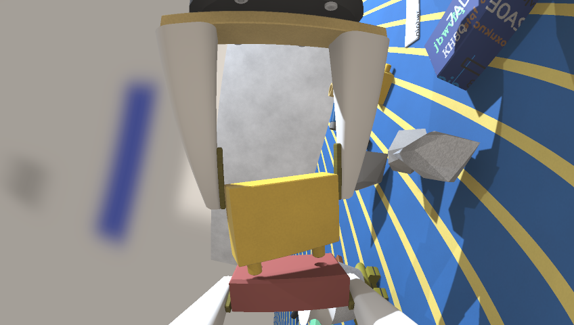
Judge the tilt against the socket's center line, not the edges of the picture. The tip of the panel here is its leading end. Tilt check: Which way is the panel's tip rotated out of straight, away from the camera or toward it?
The tip is rotated 8.4° away from the camera.
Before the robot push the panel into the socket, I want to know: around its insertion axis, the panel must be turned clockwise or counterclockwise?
Clockwise
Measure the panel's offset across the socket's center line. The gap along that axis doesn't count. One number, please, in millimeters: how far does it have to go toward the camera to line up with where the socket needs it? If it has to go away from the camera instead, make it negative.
-7.7 mm
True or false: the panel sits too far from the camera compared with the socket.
False
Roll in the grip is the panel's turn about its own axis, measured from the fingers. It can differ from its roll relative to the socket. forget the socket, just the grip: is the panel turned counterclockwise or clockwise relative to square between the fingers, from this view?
counterclockwise
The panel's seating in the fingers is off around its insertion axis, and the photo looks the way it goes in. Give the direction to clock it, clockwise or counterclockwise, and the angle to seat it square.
clockwise, 12.4°
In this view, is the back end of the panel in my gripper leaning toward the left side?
Yes
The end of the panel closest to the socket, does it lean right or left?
It leans right.
